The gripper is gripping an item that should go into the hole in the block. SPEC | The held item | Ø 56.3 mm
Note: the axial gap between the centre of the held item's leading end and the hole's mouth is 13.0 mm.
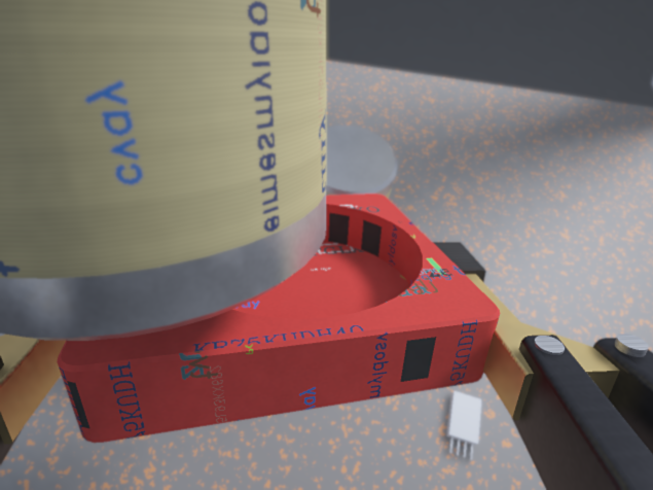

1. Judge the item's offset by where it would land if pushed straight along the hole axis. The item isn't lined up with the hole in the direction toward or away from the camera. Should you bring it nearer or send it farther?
Farther

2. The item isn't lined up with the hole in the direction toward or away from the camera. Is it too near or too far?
Too near

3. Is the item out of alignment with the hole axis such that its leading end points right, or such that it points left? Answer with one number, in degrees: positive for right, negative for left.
2

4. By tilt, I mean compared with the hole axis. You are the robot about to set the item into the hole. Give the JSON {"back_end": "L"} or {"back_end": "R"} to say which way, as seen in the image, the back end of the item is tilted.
{"back_end": "L"}

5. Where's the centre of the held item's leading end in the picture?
[159, 239]

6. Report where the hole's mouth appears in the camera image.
[301, 245]

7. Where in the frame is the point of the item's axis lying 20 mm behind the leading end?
[134, 116]

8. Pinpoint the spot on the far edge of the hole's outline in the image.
[286, 202]

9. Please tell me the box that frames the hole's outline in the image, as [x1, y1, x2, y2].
[173, 202, 422, 318]

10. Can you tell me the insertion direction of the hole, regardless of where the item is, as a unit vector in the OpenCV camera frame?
[-0.04, 0.89, 0.45]

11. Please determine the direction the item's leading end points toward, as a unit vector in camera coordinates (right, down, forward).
[0.00, 0.90, 0.44]

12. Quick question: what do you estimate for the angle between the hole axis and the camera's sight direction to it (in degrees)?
63

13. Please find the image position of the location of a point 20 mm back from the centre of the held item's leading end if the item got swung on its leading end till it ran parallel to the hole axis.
[139, 117]

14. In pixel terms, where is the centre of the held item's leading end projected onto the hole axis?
[301, 193]

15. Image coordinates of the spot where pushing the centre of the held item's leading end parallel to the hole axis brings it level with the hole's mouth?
[169, 303]
